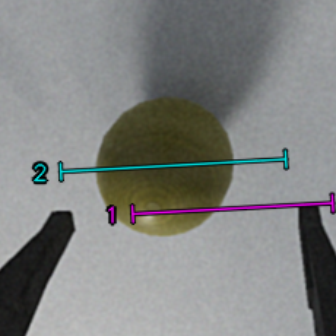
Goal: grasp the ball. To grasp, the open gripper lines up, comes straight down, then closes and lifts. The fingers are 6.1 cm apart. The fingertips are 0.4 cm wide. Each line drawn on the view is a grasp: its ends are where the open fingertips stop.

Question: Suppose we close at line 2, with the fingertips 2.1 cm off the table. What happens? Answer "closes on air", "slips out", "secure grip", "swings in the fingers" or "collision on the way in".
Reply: secure grip
